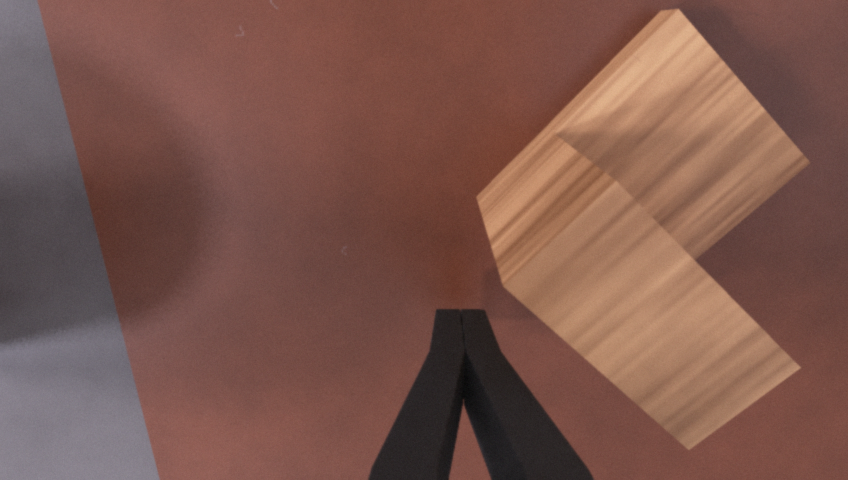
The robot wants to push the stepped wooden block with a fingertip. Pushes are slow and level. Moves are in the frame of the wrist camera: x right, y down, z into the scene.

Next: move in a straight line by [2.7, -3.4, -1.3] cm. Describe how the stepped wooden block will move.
It slides, and turns clockwise by about 15° (seen from above).
